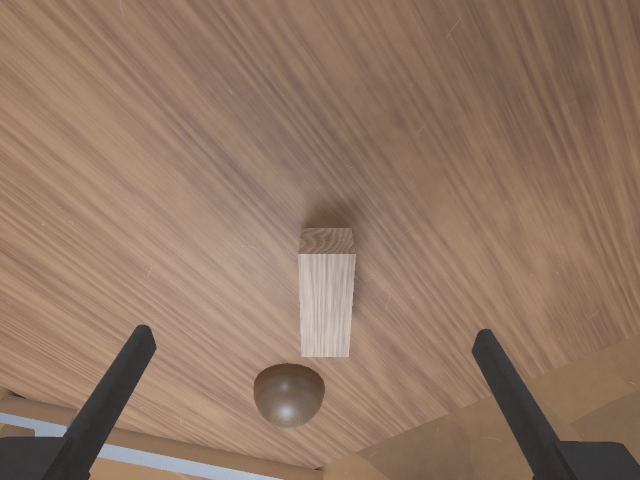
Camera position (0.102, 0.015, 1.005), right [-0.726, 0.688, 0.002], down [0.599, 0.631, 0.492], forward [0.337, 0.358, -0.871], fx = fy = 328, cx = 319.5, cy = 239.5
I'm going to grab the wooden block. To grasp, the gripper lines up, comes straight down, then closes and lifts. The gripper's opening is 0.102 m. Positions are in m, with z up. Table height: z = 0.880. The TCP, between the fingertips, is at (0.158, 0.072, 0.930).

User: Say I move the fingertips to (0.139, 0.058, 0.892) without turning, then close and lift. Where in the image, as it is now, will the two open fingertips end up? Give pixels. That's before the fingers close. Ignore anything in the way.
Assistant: (194, 219) and (458, 224)

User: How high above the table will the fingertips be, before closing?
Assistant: 0.012 m

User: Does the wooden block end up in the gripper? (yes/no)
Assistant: no

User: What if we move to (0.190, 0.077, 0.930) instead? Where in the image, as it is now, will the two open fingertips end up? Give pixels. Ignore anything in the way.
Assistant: (117, 389) and (402, 392)
